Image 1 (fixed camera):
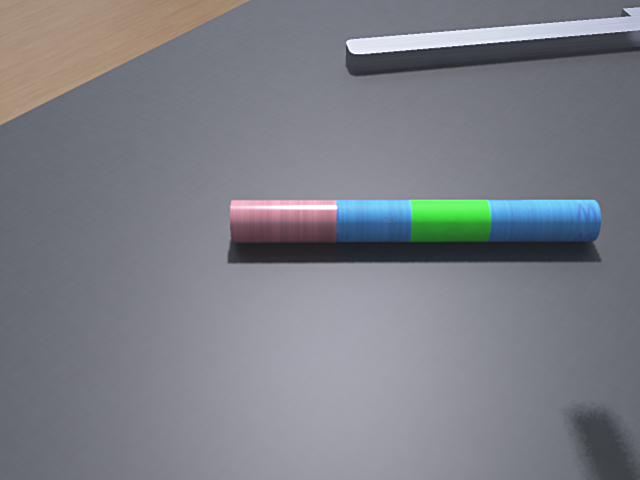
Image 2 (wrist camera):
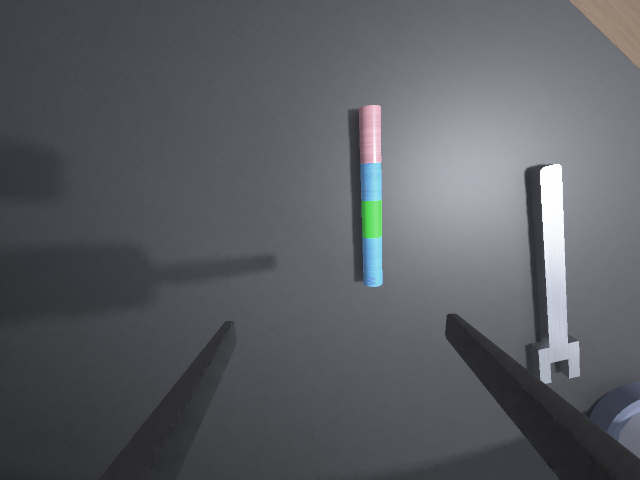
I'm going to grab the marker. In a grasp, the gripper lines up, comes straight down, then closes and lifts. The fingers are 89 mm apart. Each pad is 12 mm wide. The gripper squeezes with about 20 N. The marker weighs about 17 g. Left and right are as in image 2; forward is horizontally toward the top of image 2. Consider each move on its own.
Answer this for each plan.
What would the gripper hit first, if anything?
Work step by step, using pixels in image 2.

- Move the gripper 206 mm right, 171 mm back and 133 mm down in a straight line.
Path of the gripper's tip: (341, 328) to (520, 402)
Height above the table: 124 mm to -8 mm
After 281 mm, a finger hits the table at (562, 395).
Answer: The table

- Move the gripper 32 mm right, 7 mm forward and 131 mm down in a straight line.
Path of the gripper's tip: (341, 328) to (363, 239)
Height above the table: 124 mm to -6 mm
After 129 mm, a finger hits the table at (417, 235).
Answer: The table
